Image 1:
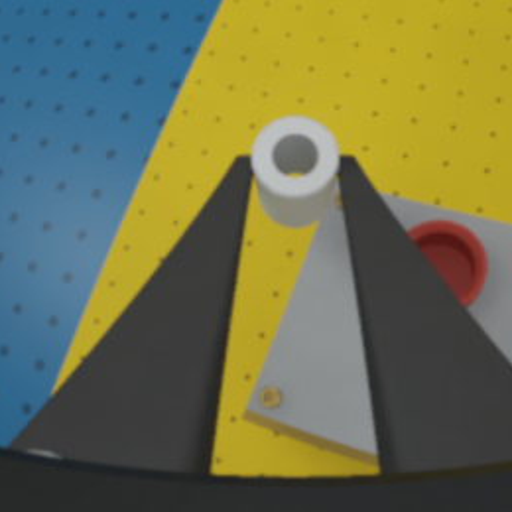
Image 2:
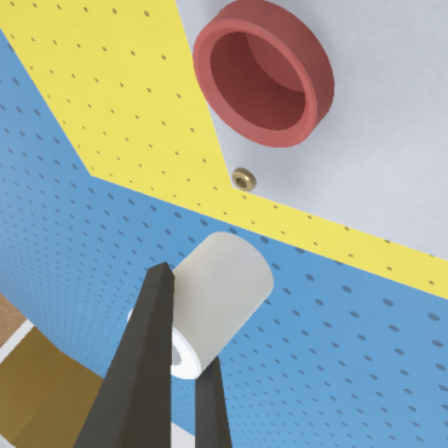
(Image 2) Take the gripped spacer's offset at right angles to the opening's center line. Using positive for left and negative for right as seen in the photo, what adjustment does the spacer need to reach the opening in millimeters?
+21 mm

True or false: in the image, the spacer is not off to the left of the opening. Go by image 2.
True

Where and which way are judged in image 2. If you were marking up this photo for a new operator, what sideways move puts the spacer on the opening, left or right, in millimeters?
Left, 21 mm

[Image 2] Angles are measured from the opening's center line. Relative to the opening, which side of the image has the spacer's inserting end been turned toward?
Right

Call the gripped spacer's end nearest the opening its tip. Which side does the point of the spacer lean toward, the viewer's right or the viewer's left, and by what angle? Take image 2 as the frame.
The viewer's right, 6°

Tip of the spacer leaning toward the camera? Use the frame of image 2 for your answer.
No

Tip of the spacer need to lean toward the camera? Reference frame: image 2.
Yes

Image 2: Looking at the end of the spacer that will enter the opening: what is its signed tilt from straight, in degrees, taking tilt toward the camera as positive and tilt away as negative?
-11°

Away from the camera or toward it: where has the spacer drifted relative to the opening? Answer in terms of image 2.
Away from it
